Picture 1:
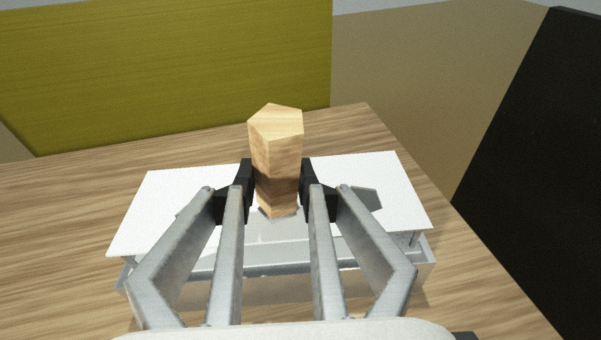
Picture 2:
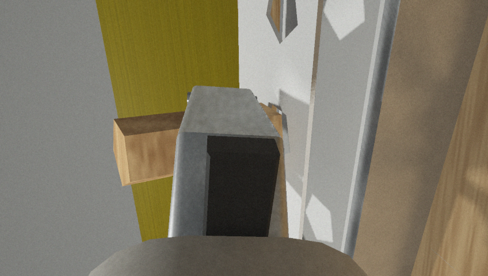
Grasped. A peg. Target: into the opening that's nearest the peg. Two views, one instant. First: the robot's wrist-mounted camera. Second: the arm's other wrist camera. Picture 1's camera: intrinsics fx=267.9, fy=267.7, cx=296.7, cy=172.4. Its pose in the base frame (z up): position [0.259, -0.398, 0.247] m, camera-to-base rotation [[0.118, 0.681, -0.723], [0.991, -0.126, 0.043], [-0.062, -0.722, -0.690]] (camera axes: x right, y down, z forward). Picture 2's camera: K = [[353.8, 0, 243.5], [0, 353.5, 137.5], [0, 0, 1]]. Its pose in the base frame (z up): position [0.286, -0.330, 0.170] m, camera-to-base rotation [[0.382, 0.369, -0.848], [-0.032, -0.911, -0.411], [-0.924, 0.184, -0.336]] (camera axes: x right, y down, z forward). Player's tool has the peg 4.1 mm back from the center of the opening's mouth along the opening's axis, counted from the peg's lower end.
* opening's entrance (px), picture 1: (278, 206)
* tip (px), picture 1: (278, 201)
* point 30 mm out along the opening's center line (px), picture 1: (273, 179)
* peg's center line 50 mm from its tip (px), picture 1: (278, 157)
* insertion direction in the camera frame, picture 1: [0.06, 0.72, 0.69]
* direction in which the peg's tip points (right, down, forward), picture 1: [-0.05, 0.63, 0.78]
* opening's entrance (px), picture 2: (276, 131)
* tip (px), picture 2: (268, 130)
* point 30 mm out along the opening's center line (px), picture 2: (225, 141)
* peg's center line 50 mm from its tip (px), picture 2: (182, 144)
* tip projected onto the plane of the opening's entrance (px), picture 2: (274, 129)
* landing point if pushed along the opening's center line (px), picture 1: (278, 204)
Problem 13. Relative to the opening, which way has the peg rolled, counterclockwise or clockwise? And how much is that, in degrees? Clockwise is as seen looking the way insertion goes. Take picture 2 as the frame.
0.0°
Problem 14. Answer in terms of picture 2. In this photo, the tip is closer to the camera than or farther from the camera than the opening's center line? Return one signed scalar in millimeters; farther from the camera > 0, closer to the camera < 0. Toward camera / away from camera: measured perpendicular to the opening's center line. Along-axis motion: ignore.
2
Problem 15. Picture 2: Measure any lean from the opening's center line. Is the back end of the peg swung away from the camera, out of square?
No
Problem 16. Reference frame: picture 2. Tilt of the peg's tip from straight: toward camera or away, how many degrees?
Away, 9.9°
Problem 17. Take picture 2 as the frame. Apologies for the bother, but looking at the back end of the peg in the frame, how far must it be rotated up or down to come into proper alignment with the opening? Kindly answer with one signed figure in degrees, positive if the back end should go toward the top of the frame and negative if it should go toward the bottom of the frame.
-1.6°
